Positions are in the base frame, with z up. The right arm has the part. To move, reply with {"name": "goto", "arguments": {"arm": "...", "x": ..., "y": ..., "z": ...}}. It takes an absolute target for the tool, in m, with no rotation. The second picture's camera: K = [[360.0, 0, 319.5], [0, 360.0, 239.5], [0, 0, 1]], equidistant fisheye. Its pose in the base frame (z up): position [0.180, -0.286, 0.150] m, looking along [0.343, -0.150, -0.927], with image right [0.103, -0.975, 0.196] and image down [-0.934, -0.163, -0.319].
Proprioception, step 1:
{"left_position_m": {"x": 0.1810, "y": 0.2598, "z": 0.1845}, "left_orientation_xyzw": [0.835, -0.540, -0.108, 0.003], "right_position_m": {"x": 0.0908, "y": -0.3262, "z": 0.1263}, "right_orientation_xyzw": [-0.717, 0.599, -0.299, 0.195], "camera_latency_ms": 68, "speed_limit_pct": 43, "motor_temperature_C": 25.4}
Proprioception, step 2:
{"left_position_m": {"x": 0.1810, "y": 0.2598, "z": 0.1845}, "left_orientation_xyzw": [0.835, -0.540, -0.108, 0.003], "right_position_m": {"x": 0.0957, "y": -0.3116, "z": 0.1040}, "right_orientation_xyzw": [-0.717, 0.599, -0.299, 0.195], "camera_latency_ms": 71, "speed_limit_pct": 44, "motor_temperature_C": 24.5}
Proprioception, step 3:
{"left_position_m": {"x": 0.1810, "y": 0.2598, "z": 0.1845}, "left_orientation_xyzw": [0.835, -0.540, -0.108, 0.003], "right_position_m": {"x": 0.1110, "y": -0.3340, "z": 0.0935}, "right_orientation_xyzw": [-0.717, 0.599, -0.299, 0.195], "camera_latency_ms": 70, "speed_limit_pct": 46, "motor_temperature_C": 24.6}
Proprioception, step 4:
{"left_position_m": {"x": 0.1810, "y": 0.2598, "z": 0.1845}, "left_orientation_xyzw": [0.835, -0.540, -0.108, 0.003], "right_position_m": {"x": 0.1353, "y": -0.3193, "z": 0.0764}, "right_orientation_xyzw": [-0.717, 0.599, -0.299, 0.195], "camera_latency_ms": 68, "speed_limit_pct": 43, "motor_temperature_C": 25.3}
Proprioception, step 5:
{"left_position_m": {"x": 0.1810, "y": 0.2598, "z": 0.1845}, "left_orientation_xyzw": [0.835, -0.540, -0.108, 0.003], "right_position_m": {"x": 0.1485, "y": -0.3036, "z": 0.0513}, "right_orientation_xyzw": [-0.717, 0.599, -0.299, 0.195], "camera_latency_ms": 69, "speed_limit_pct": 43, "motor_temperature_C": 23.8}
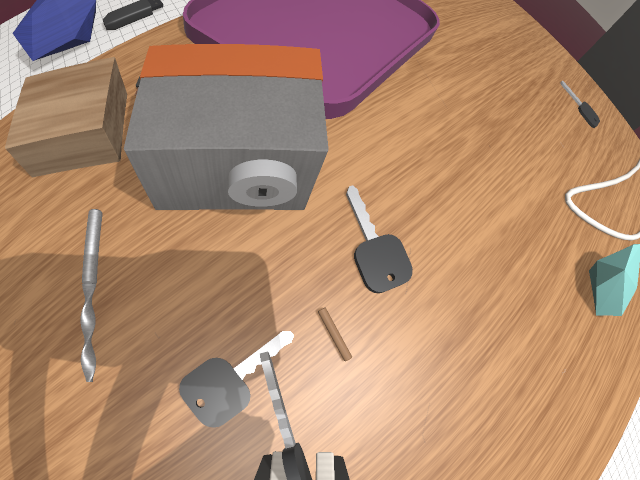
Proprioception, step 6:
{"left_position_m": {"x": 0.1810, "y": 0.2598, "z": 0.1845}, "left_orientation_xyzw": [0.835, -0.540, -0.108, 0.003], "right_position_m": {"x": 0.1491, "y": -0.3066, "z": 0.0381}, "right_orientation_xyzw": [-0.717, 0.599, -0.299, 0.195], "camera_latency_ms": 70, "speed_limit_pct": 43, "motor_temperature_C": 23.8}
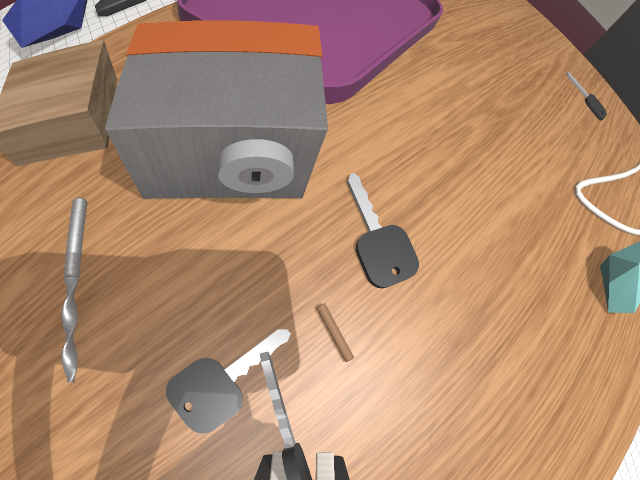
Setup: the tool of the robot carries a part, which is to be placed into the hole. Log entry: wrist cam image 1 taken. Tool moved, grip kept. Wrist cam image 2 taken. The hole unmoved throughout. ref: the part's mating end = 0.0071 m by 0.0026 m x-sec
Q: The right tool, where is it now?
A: {"x": 0.1491, "y": -0.3066, "z": 0.0381}
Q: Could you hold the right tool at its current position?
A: {"name": "goto", "arguments": {"arm": "right", "x": 0.1491, "y": -0.3066, "z": 0.0381}}
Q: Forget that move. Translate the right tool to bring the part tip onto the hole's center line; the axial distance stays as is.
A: {"name": "goto", "arguments": {"arm": "right", "x": 0.1489, "y": -0.3054, "z": 0.0368}}
